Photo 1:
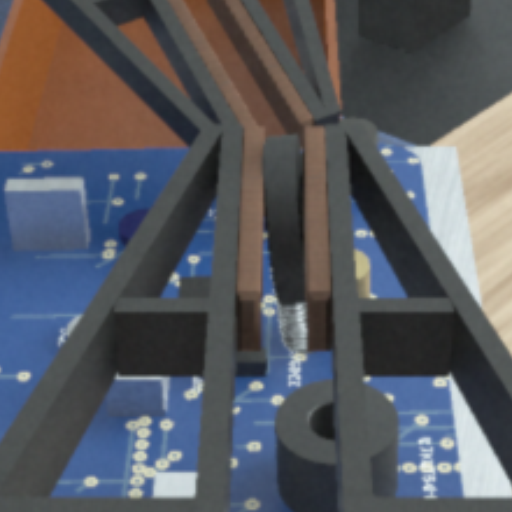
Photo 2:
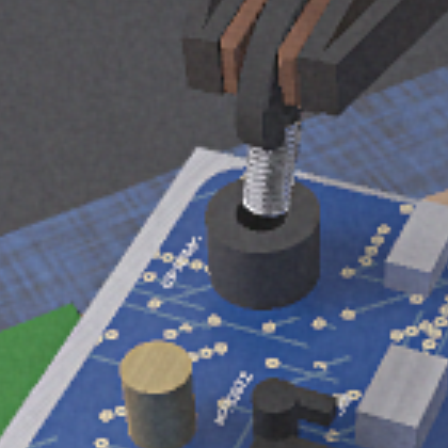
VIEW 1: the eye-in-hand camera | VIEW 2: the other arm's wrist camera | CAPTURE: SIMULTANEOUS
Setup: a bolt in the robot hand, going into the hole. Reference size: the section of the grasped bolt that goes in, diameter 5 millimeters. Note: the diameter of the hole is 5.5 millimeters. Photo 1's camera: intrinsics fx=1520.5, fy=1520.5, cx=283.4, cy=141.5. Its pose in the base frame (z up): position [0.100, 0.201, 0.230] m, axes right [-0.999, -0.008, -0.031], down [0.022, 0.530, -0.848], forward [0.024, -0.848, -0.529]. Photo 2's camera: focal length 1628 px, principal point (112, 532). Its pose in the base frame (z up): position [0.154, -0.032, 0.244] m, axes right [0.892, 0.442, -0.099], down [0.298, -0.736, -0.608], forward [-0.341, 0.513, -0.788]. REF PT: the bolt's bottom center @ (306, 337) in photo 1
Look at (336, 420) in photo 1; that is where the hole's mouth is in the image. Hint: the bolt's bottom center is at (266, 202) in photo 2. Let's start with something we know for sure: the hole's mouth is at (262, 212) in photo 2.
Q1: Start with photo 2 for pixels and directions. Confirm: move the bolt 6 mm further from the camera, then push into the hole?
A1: No. Tilt the bolt's upper end 7.4 degrees to the left and 4.3 degrees nearer to the camera, pivoting on its bottom. Then make that move, and push it straight in.
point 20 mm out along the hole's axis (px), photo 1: (333, 256)
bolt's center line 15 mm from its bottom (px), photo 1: (289, 225)
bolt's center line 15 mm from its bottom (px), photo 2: (283, 71)
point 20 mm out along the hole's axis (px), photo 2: (257, 54)
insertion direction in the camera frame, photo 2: [0.10, 0.61, 0.79]
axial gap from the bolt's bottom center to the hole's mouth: 6 mm
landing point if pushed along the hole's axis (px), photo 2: (268, 249)
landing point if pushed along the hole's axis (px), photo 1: (308, 386)
